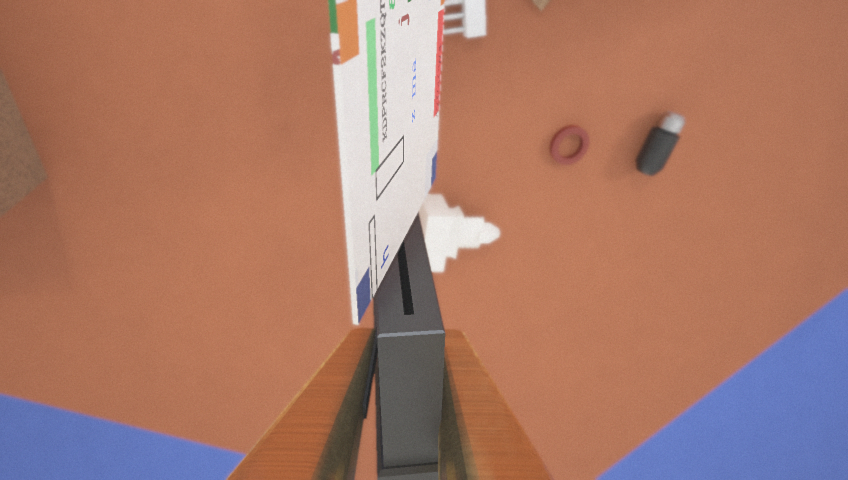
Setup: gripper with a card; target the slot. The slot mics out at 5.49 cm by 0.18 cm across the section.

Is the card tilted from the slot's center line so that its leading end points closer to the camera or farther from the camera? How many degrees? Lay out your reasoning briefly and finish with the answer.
Leading end at (403, 235)
30 mm back along its center line: (405, 88)
If it were straight, that would be at (402, 85)
The difference has a component of 2.6 px closer to the camera
At about 1.29 px/mm, that's 2.6 / 1.29 = 2.0 mm
Its tail end leans asin(2.0 / 30) = 4° that way, so its leading end points farther from the camera
=> 4° farther
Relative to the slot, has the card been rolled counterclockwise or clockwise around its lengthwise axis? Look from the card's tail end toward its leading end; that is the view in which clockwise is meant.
clockwise
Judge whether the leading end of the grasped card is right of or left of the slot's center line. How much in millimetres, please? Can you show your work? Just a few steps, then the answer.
Leading end at (403, 235), slot at (399, 236)
Gap along the axis ≈ 4.8 mm
Pushed straight in, it lands at (404, 254)
Its miss has a component of 4.5 px right
Scale that way ≈ 4.57 px/mm
Offset = 4.5 / 4.57 = 1.0 mm
=> 1.0 mm right
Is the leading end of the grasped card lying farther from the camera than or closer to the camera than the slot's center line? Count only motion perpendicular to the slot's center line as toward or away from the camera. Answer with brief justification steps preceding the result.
Leading end at (403, 235), slot at (399, 236)
Gap along the axis ≈ 4.8 mm
Pushed straight in, it lands at (404, 254)
Its miss has a component of 18.2 px closer to the camera
Scale that way ≈ 2.36 px/mm
Offset = 18.2 / 2.36 = 7.7 mm
=> closer
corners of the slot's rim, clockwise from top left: (389, 188), (396, 187), (414, 312), (403, 313)
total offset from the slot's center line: 7.8 mm
